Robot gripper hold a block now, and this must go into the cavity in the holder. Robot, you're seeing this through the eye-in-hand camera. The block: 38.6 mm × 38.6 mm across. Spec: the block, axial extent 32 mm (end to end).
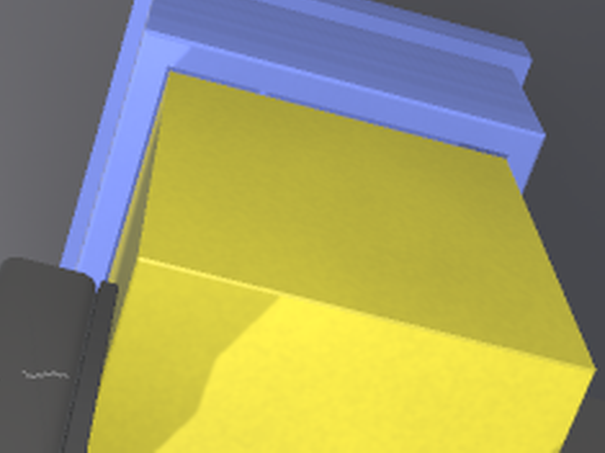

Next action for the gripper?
It's lined up and straight, so guide it straight in.

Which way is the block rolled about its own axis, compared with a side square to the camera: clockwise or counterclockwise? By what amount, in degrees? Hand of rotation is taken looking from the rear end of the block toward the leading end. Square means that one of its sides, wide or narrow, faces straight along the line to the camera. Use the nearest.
19° clockwise
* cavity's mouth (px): [289, 260]
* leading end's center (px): [289, 261]
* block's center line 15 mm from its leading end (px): [294, 357]
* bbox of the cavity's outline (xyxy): [80, 65, 508, 435]

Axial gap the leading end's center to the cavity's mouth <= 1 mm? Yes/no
yes
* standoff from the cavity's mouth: 0.2 mm
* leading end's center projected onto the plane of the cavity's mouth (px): [289, 260]
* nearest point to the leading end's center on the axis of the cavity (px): [289, 261]
